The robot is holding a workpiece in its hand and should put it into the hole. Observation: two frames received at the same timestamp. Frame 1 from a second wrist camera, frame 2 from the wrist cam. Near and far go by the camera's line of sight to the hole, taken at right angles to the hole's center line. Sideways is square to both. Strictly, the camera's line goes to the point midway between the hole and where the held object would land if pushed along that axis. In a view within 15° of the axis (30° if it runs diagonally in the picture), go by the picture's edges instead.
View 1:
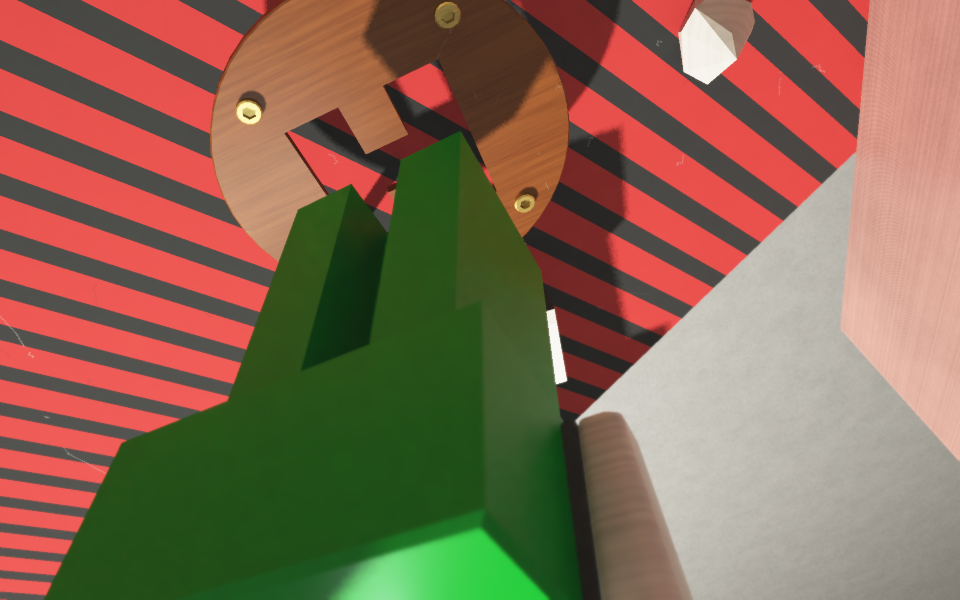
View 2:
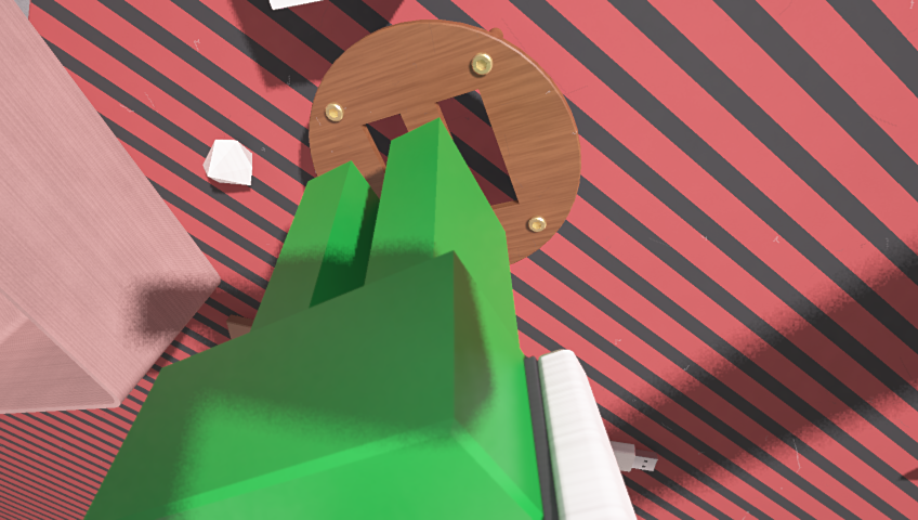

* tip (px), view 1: (424, 239)
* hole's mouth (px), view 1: (398, 164)
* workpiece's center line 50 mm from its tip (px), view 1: (408, 406)
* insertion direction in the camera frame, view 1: [-0.21, -0.65, 0.73]
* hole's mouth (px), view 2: (441, 165)
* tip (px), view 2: (410, 205)
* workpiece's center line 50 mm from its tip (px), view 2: (396, 339)
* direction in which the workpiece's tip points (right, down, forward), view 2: [-0.01, -0.65, 0.76]
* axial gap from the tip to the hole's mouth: 29.6 mm
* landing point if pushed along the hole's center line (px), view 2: (434, 156)
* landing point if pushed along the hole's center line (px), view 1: (407, 173)
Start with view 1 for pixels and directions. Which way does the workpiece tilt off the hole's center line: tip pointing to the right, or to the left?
right
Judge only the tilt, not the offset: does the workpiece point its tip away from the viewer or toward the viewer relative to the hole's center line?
away
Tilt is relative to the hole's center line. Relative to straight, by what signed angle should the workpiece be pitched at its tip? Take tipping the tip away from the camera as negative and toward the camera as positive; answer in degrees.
+3°
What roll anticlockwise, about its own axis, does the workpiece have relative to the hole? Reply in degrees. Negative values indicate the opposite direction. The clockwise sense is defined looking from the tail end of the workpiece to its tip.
+6
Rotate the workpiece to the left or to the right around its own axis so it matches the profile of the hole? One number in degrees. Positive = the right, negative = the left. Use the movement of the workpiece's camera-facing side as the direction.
+6
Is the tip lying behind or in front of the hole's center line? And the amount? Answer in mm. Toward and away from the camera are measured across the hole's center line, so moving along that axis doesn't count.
behind, 3.3 mm
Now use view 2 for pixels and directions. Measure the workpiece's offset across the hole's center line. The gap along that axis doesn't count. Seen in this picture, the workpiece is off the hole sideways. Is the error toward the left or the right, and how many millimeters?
Toward the left, 3.3 mm
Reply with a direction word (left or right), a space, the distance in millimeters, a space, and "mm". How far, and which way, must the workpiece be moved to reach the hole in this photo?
right 3.3 mm
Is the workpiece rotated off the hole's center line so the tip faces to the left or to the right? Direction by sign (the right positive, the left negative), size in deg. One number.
-11
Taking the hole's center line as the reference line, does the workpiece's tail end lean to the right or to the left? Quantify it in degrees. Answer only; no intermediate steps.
right, 11 deg
